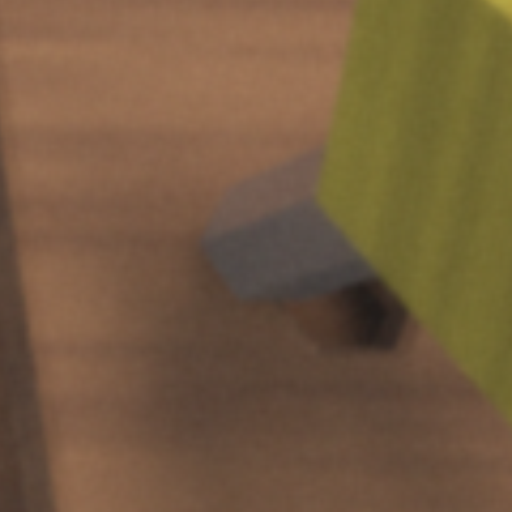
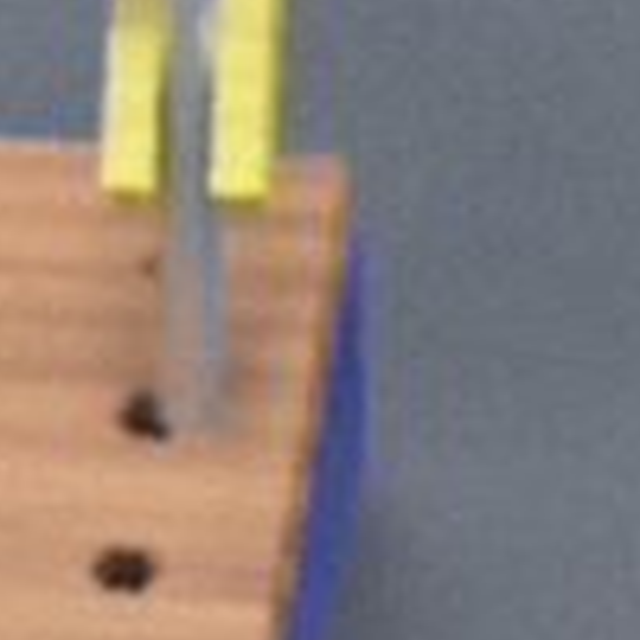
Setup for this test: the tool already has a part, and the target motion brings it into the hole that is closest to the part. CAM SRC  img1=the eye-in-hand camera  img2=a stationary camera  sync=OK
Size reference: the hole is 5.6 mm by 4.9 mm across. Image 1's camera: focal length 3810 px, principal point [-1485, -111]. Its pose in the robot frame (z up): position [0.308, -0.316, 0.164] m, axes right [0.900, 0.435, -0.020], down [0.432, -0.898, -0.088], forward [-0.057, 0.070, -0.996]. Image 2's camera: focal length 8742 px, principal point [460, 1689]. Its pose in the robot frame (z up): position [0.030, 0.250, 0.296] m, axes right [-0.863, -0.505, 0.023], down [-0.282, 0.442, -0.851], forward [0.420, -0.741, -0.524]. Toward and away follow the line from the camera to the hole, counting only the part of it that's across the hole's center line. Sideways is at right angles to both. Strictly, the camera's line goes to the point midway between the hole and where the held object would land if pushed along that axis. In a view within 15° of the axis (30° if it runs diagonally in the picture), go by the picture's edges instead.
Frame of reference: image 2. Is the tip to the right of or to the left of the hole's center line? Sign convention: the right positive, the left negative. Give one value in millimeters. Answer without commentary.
2.9

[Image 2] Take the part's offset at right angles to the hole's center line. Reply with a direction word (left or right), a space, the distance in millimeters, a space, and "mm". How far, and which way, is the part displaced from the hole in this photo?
right 2.9 mm

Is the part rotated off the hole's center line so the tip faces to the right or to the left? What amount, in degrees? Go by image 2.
2° left

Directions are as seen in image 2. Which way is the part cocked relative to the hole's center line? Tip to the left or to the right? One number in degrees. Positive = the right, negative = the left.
-2

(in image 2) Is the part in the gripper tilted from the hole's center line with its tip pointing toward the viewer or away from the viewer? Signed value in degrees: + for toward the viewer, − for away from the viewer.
10

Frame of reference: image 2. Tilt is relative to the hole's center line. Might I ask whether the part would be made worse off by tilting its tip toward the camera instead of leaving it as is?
Yes

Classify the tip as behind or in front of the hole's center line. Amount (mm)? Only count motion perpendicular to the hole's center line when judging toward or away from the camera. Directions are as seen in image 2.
1.7 mm in front

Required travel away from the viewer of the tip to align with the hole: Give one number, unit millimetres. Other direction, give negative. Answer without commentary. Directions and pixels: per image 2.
1.7
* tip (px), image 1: [262, 244]
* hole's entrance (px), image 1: [349, 281]
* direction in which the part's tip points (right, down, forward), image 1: [0.03, 0.25, 0.97]
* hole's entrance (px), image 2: [151, 414]
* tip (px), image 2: [189, 422]
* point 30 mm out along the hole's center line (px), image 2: [136, 120]
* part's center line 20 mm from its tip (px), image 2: [189, 202]
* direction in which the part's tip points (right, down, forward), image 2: [-0.02, 0.75, 0.66]
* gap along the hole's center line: 0.5 mm
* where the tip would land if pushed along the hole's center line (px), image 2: [189, 427]
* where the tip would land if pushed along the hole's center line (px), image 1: [257, 249]
